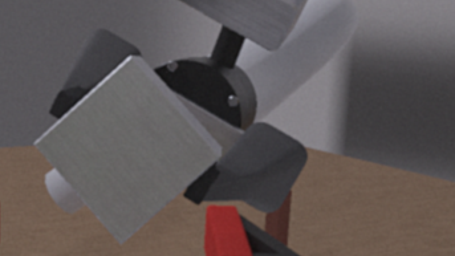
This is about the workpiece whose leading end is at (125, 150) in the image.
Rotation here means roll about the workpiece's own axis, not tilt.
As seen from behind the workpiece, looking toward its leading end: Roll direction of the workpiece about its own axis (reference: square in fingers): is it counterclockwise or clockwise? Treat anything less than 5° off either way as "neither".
Counterclockwise

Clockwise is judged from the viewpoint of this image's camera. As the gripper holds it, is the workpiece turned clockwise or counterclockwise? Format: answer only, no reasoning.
Clockwise

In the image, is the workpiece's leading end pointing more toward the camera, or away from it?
Toward

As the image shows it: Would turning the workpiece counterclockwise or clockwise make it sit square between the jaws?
Counterclockwise
